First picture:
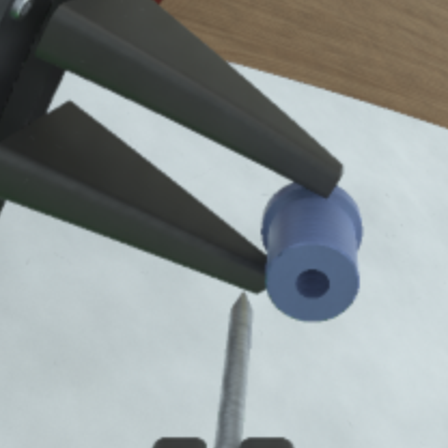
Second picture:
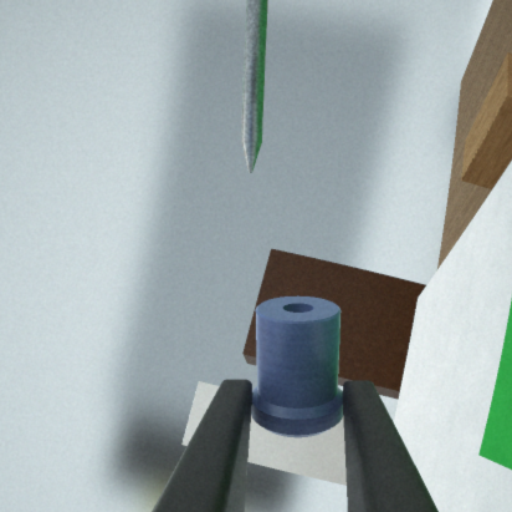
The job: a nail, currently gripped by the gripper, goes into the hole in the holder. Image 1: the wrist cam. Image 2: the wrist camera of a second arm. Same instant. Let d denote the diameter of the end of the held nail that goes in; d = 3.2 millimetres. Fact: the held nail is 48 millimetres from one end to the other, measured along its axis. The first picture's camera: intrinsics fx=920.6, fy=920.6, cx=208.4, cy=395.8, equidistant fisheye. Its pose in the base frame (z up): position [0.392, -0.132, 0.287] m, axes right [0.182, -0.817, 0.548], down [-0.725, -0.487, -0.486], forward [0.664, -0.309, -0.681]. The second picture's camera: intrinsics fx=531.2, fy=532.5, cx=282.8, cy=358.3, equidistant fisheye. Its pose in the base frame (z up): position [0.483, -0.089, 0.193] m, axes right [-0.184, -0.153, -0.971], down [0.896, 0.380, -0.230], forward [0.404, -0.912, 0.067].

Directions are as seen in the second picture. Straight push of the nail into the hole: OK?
Not yet. Swing the nail's rear end 2° left, pivoting on its leading end. Move the nail 7.9 mm right and 15.7 mm away from the camera. Then push it straight in.
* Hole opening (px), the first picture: [312, 284]
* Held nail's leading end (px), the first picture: [243, 292]
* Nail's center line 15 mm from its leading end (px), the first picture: [237, 358]
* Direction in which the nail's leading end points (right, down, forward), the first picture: [0.09, -0.65, 0.75]
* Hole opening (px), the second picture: [298, 307]
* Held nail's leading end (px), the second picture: [250, 173]
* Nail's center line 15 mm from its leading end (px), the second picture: [254, 75]
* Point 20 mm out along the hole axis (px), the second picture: [298, 203]
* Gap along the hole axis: 26.6 mm
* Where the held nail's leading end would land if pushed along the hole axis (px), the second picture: [253, 337]
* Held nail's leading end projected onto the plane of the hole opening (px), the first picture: [252, 209]
